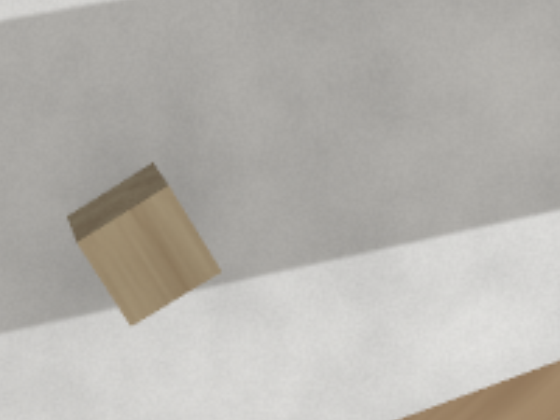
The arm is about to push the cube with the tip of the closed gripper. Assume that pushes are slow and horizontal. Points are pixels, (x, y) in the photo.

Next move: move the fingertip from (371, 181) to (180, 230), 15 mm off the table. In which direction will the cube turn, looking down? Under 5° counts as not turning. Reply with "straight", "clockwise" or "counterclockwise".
straight
